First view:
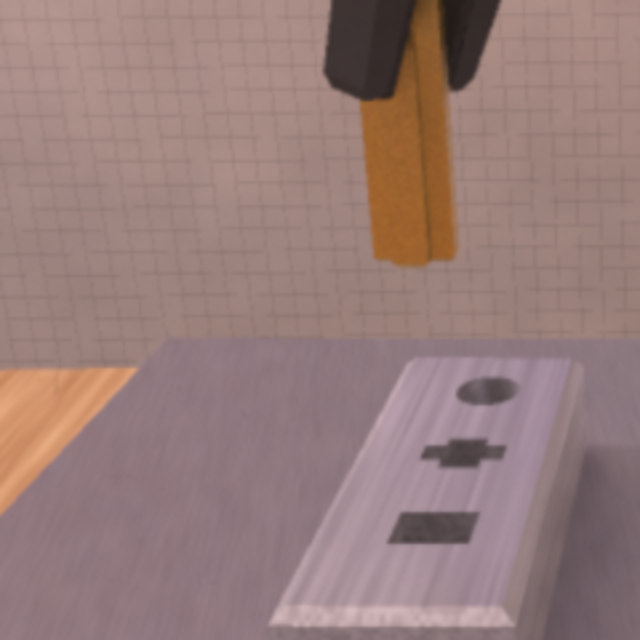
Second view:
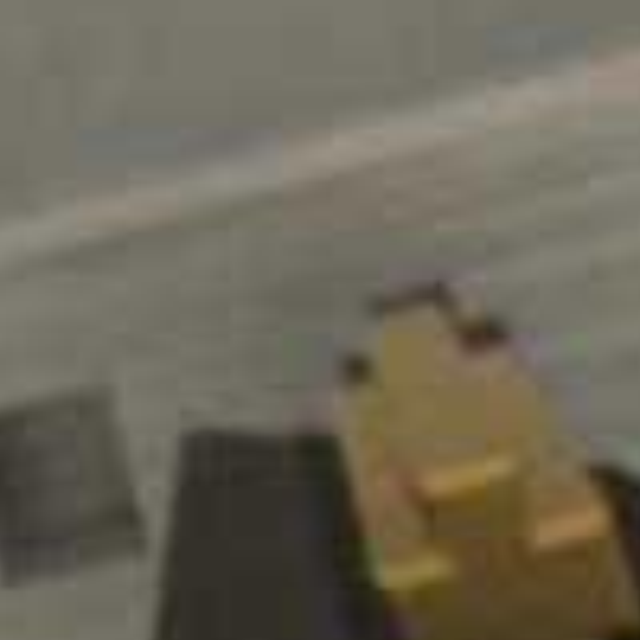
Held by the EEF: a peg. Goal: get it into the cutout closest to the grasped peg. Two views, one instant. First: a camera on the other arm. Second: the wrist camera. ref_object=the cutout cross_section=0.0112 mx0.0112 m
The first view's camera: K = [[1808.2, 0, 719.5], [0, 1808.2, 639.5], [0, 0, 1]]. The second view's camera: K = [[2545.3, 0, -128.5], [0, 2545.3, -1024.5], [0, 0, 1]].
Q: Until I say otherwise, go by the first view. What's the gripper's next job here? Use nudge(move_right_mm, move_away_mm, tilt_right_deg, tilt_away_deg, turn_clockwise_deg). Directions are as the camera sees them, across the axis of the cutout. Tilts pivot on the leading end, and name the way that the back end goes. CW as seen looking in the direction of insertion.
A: nudge(4.2, 0.9, 0, 0, 1)
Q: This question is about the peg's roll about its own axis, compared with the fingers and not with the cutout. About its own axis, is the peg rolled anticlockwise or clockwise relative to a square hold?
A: anticlockwise
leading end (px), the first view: [417, 257]
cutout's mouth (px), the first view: [463, 452]
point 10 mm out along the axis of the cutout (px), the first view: [458, 383]
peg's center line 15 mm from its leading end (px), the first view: [408, 139]
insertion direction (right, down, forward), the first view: [0.00, 0.89, 0.45]
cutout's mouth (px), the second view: [433, 382]
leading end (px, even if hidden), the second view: [429, 414]
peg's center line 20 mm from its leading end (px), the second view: [466, 504]
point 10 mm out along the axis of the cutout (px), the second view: [448, 416]
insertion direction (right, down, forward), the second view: [0.12, 0.31, 0.94]
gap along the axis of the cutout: 27 mm
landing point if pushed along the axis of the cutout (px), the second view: [391, 323]
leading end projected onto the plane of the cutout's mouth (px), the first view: [432, 456]
